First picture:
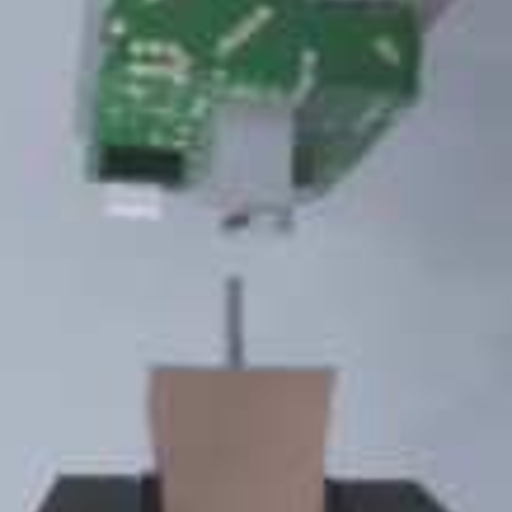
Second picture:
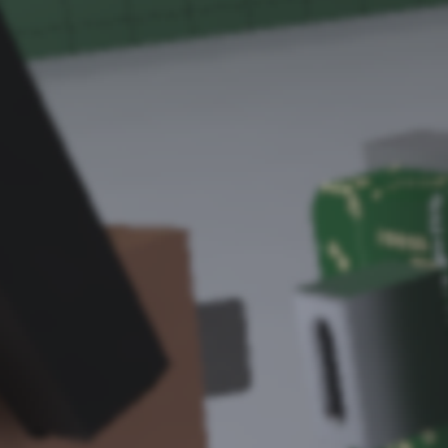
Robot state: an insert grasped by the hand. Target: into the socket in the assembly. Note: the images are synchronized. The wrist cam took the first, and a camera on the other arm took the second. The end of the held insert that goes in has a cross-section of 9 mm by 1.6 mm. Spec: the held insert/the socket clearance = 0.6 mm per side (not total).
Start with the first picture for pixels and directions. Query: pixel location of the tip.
(231, 288)

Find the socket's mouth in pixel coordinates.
(240, 224)

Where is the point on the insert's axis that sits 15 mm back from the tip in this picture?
(233, 430)

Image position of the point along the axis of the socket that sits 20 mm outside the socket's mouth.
(231, 407)

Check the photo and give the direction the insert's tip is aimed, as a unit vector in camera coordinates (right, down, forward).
[0.02, -0.94, 0.34]

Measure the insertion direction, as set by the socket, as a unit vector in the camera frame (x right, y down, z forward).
[0.06, -0.98, 0.21]

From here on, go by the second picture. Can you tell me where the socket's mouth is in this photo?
(328, 372)

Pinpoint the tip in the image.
(244, 344)

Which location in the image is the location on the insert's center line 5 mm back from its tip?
(199, 351)

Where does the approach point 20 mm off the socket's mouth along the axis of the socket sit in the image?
(149, 432)

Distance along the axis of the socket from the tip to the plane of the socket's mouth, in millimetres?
7.9 mm

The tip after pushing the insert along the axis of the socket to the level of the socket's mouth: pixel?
(312, 323)

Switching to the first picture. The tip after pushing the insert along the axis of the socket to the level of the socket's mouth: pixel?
(234, 215)

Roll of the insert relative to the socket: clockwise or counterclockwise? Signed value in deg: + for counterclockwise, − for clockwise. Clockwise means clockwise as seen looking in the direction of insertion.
4

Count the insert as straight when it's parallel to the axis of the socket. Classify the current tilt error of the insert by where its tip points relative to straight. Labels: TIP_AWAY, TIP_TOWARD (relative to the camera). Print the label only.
TIP_AWAY

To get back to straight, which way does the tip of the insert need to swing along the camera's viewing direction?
Toward the camera

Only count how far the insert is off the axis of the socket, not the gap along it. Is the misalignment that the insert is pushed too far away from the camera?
No

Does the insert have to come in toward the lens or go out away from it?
out

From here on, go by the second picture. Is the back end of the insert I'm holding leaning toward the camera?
Yes.

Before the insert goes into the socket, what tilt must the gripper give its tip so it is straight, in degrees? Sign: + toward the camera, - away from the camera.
+5°

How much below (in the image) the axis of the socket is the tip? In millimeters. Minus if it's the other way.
-4.9

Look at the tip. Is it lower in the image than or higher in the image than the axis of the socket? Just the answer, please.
higher
